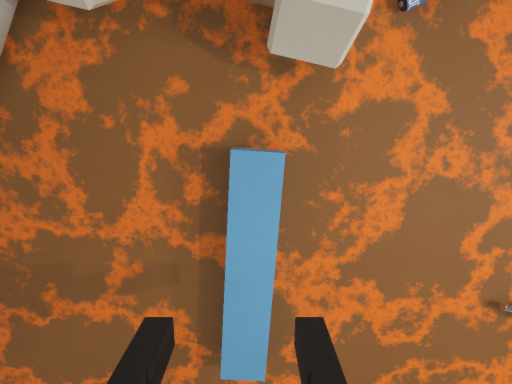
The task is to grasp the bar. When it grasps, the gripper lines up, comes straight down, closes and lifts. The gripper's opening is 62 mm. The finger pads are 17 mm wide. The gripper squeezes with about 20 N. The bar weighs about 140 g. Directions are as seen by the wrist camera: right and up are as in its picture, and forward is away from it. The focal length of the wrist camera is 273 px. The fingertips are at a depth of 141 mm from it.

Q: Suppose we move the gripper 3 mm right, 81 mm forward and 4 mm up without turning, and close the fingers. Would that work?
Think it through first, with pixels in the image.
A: Open fingertips: [207, 274] and [283, 274]
Their height above the table: 7 mm
Way in: clear.
The fingers overlap it by 15 mm from their tips.
Width at the pads: 37 mm
Once gripped, the pads press on it head-on.
Weight: about 140 g
Center of mass: [249, 270], 6 mm horizontally from the middle of where it's gripped
The pads can hold that.
Answer: Yes
